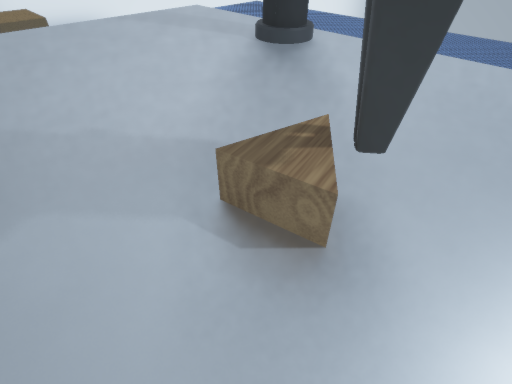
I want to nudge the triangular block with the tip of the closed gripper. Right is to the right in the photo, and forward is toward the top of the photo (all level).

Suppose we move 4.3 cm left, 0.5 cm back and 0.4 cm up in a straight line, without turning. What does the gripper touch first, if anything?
The triangular block
